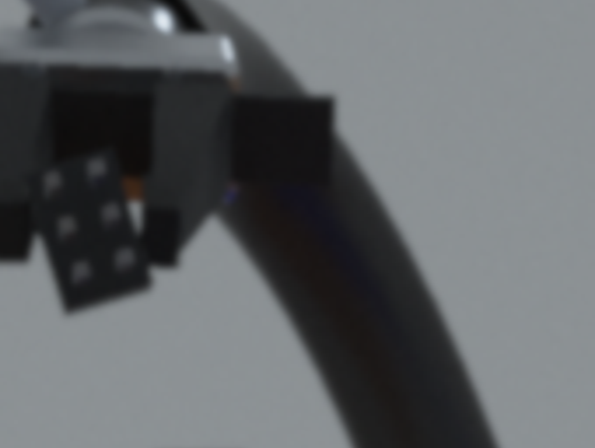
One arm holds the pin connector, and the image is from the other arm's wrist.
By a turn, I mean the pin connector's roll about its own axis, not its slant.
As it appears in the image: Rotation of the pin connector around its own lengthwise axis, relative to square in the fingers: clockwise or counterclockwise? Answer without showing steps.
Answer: Counterclockwise
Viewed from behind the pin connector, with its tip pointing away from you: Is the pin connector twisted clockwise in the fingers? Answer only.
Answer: Yes
